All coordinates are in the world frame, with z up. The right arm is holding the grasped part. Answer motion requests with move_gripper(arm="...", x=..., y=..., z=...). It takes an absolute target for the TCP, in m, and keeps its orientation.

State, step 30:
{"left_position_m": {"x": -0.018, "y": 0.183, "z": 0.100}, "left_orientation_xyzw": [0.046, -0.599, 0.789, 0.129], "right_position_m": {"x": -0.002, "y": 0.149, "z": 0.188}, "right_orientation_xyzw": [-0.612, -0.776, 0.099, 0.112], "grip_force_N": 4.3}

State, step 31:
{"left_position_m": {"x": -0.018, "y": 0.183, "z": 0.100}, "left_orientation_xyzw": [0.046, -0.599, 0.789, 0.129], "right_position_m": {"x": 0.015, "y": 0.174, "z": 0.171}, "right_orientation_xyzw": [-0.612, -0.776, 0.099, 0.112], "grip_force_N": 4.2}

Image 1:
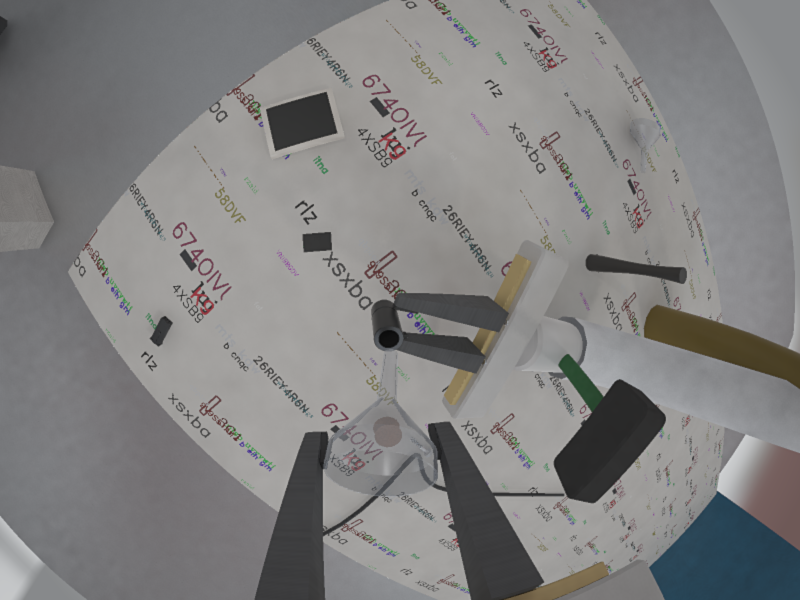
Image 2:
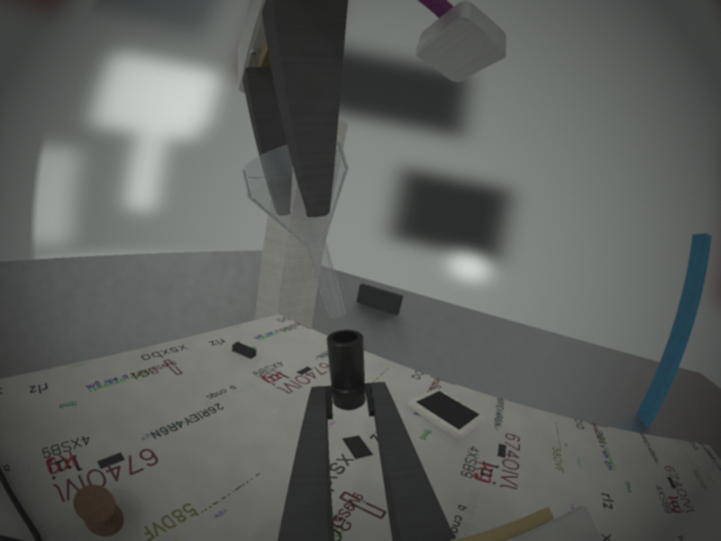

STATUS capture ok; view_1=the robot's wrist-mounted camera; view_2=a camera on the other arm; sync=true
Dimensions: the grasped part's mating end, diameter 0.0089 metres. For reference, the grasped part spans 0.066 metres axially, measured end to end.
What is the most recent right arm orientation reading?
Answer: [-0.612, -0.776, 0.099, 0.112]
